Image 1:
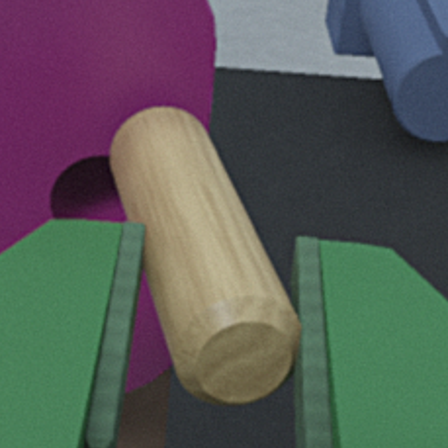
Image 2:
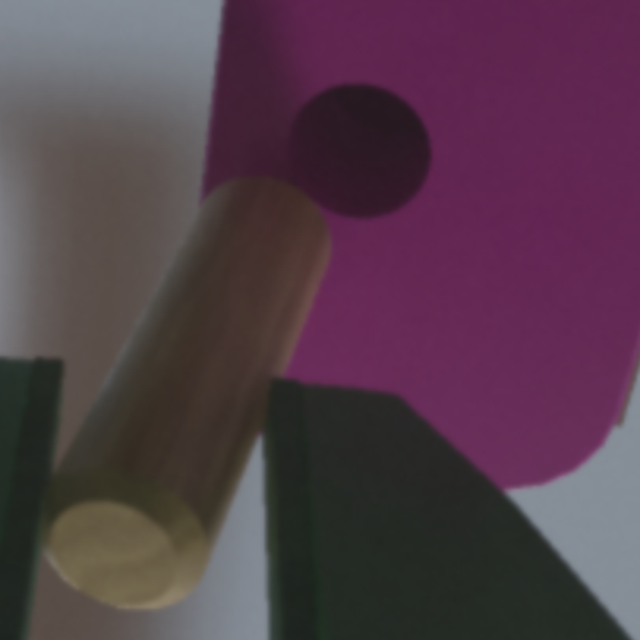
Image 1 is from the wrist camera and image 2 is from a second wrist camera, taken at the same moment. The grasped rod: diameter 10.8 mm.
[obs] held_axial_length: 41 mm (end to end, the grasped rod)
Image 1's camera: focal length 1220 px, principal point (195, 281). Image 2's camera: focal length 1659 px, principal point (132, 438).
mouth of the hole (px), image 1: (99, 199)
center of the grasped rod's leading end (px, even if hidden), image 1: (157, 148)
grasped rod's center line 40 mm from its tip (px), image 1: (242, 358)
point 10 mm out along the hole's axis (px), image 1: (111, 246)
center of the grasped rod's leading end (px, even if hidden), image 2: (266, 230)
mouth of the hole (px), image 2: (358, 152)
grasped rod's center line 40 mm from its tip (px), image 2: (116, 549)
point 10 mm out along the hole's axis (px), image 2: (333, 209)
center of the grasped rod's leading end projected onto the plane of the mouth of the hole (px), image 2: (271, 220)
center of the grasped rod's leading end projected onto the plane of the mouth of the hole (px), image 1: (155, 141)
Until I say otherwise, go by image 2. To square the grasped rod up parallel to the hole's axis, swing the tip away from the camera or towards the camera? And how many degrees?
away, 2 degrees
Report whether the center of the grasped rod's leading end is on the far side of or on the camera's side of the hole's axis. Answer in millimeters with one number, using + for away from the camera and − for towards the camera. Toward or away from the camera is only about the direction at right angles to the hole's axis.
8
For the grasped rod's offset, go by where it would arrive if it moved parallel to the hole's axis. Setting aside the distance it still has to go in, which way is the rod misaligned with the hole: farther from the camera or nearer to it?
Farther
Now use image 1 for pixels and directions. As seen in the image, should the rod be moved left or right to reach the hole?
Left
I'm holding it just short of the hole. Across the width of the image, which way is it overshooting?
To the right.
